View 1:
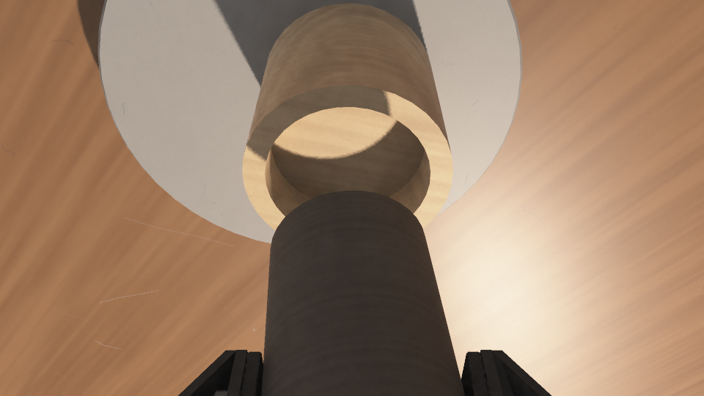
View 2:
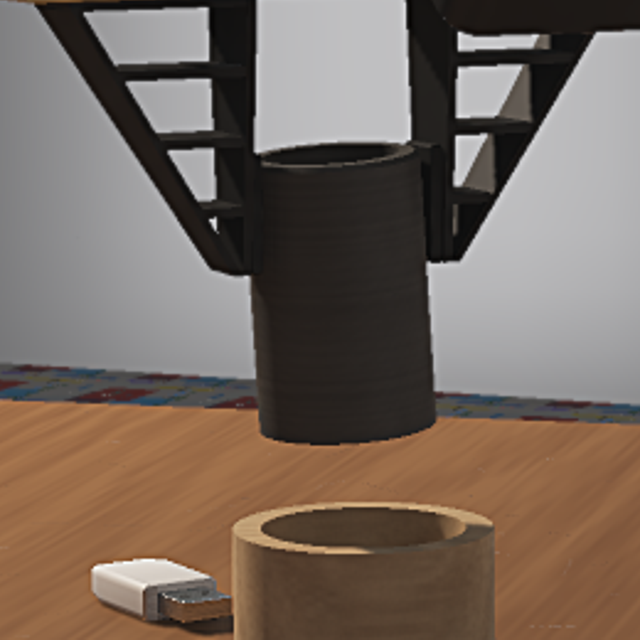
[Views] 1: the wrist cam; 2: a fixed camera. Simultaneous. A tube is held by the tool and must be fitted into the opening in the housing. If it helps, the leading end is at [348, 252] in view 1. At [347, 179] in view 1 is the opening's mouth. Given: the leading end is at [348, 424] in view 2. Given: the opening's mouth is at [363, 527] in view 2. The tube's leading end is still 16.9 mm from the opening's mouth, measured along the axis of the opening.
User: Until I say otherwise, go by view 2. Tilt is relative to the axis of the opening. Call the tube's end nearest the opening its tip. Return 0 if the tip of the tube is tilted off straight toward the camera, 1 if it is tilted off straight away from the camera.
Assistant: 1
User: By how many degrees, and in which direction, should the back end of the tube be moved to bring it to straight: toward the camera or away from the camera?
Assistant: 2.6°, away from the camera
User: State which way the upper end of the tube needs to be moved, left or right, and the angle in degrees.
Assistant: Right, 3.1 degrees
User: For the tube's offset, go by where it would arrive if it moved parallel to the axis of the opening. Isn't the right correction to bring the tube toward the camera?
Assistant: Yes
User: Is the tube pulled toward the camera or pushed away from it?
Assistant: pushed
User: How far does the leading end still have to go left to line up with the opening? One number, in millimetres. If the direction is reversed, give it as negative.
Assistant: -2
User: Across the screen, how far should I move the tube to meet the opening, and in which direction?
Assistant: 2 mm to the right
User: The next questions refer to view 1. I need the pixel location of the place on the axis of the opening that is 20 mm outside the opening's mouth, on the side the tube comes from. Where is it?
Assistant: [347, 243]
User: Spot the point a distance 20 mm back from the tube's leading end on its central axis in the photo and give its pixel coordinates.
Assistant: [356, 333]
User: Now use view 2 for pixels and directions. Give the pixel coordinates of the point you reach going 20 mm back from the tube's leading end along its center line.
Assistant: [340, 310]
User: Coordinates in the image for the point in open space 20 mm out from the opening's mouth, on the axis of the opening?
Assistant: [362, 411]
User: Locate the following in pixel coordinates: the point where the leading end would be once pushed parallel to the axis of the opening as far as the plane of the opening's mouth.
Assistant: [349, 521]
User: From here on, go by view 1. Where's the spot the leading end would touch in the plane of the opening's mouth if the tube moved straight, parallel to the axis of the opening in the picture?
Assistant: [349, 198]
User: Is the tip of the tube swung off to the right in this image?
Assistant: No.
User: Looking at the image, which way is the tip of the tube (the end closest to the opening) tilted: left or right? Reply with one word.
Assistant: left
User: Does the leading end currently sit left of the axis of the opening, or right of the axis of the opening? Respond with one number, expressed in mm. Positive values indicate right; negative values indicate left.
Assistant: 0
